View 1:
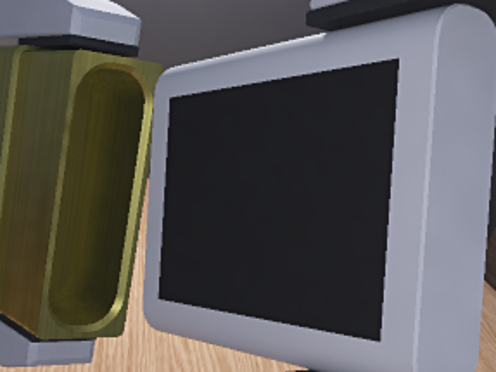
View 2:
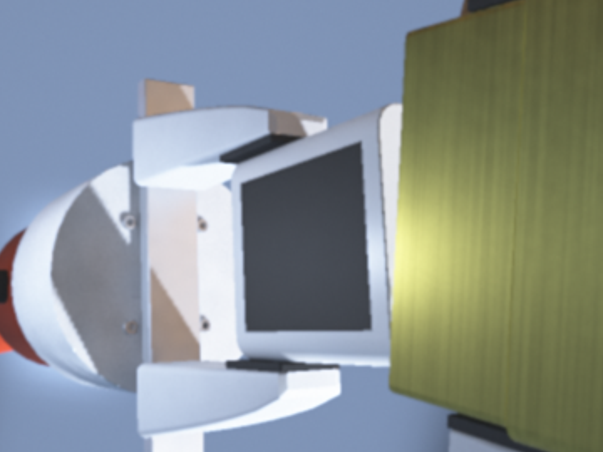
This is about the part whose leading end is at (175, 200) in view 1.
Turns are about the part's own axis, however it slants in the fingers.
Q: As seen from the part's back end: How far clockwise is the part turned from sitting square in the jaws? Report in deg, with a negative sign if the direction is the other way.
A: 0
